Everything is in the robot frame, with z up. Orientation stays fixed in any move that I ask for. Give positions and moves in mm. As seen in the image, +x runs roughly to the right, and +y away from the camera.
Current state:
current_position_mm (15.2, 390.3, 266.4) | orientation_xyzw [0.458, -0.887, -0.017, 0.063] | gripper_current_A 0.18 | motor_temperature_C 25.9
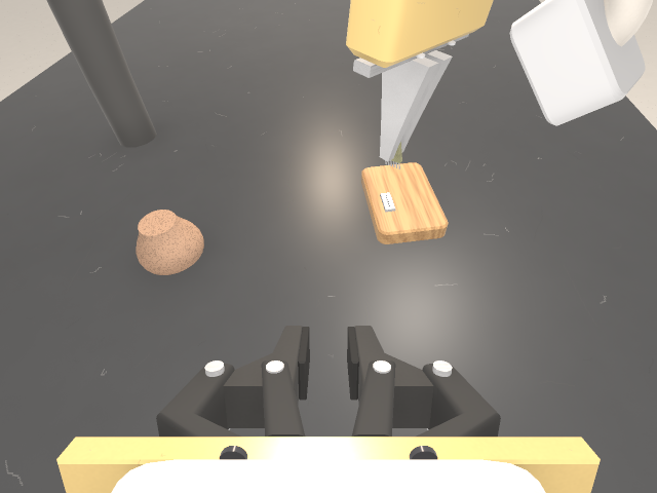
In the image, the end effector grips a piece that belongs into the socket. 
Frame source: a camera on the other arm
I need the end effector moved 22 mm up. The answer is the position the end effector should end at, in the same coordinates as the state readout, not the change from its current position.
(15.2, 390.3, 288.4)
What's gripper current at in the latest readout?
0.18 A
